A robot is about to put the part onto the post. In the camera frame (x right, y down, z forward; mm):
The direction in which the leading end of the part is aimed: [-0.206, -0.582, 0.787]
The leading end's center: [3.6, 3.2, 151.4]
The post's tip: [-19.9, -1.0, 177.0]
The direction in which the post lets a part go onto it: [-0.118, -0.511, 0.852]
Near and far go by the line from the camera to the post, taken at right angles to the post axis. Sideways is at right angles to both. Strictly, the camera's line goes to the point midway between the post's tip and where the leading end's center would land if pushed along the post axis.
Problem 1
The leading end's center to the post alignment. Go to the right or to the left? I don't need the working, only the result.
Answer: Left
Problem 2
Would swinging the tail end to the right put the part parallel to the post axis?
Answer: No
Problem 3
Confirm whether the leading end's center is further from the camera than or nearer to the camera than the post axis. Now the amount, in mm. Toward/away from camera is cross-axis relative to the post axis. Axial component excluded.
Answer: 8 mm nearer
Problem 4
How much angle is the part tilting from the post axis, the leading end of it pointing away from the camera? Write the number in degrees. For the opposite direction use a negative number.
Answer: -5.9
